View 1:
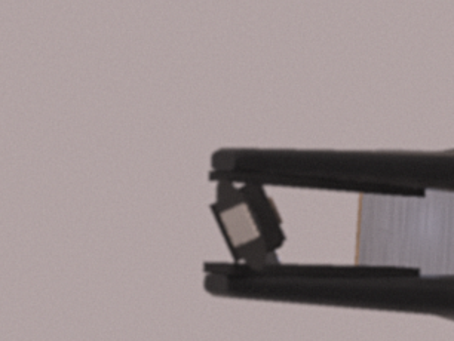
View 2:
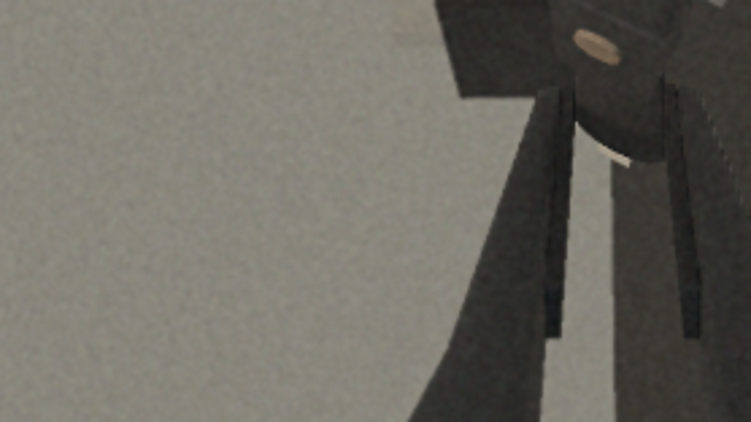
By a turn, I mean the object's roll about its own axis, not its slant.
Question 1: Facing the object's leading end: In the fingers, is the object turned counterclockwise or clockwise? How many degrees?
28 degrees counterclockwise

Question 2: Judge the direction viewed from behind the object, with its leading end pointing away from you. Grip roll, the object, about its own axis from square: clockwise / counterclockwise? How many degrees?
28 degrees clockwise

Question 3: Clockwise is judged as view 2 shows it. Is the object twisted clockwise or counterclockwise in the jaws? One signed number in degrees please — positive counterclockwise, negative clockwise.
-28

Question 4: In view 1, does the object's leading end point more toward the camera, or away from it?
toward
